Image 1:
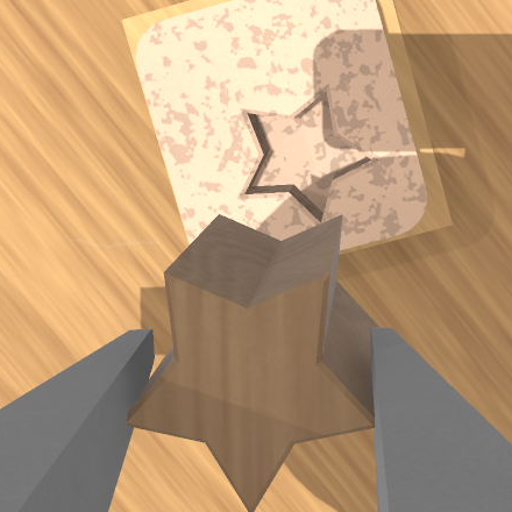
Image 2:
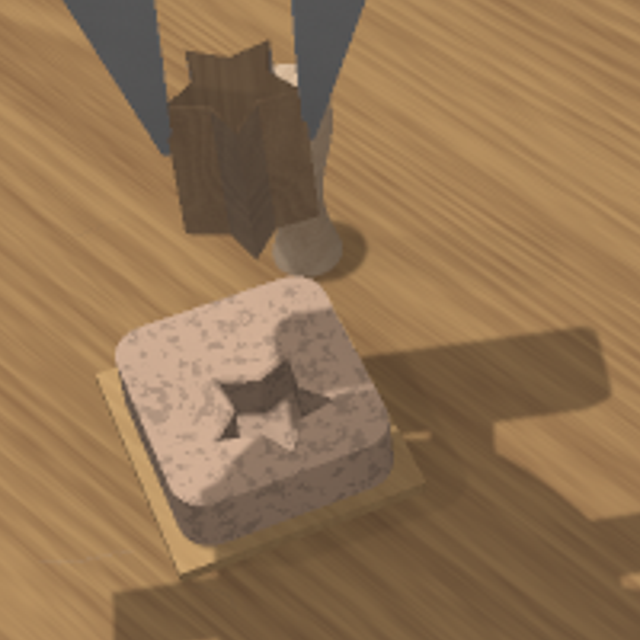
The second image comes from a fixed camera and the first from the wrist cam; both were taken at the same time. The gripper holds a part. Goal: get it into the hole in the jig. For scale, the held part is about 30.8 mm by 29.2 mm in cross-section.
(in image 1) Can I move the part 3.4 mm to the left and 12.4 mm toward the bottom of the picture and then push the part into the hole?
Not yet. That move goes the wrong way. Roll the part 15 degrees anticlockwise, as seen from its tail end. Move the part 3.4 mm to the left and 12.4 mm toward the top of the picture. Then slide it straight in.
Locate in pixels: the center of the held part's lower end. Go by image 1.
(282, 296)
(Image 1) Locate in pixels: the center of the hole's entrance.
(301, 157)
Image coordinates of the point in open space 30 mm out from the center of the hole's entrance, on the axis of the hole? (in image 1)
(290, 173)
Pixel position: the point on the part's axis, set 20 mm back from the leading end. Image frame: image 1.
(268, 333)
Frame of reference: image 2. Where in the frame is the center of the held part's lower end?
(251, 211)
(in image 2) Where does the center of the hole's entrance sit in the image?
(270, 403)
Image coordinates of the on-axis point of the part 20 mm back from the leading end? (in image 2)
(241, 149)
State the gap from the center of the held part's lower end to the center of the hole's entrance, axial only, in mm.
83.4
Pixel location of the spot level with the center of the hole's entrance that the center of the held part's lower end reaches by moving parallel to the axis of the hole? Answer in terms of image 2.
(286, 439)
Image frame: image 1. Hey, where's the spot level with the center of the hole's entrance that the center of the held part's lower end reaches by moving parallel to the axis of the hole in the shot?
(316, 208)
